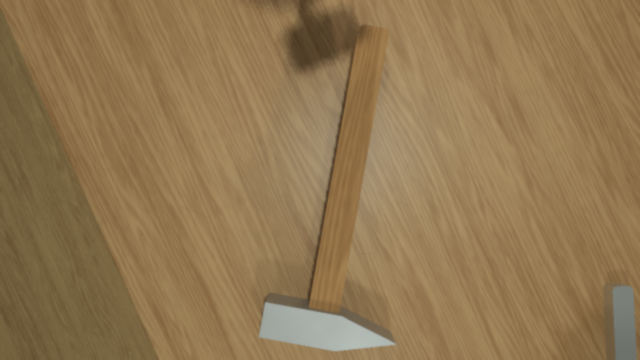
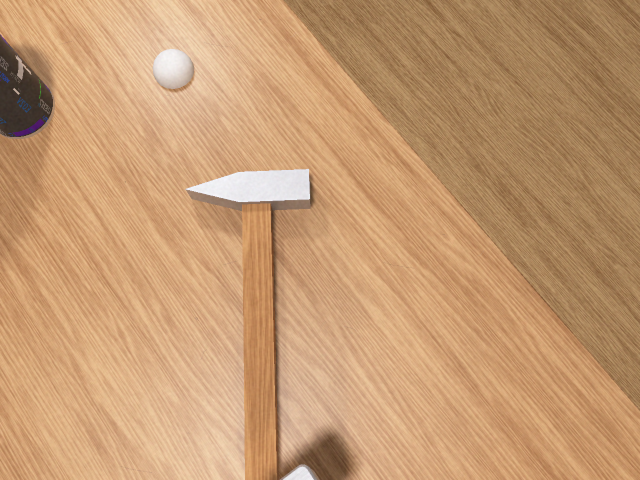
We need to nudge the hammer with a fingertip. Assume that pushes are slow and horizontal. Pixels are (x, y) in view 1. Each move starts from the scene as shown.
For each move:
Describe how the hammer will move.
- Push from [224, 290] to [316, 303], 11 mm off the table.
It slides along with almost no turn.
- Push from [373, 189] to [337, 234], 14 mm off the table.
It slides, and turns counterclockwise by about 15° (seen from above).
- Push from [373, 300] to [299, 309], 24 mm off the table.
It slides along with almost no turn.
